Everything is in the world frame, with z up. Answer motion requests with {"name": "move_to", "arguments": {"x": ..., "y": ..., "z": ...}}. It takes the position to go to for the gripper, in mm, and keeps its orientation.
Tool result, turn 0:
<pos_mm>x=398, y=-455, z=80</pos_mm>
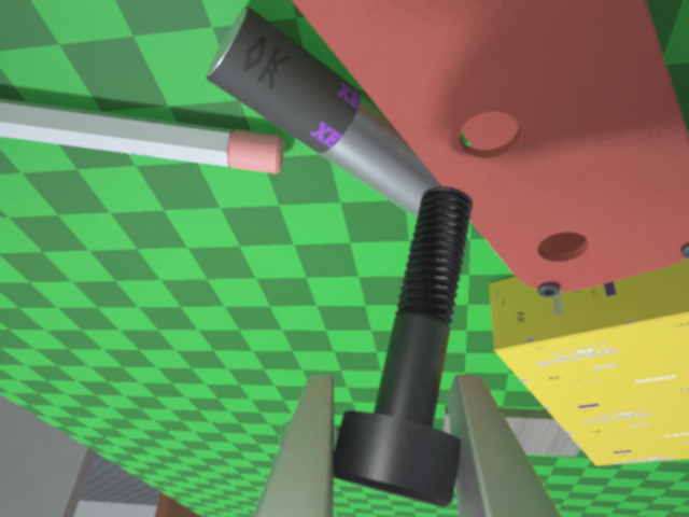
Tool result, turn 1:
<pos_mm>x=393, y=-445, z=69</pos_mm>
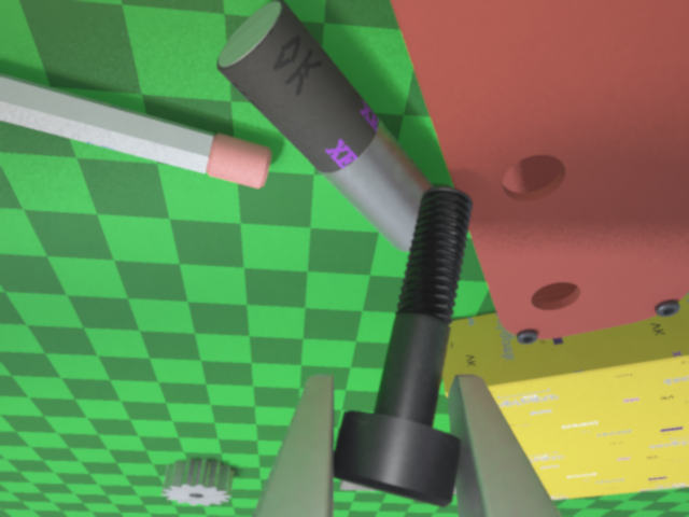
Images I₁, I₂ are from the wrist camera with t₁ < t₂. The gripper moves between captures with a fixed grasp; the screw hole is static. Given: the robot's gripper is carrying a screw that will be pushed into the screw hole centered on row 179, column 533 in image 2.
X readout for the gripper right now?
393
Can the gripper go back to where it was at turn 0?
{"name": "move_to", "arguments": {"x": 398, "y": -455, "z": 80}}
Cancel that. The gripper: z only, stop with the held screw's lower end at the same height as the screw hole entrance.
{"name": "move_to", "arguments": {"x": 393, "y": -445, "z": 65}}
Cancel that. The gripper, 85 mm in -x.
{"name": "move_to", "arguments": {"x": 308, "y": -445, "z": 69}}
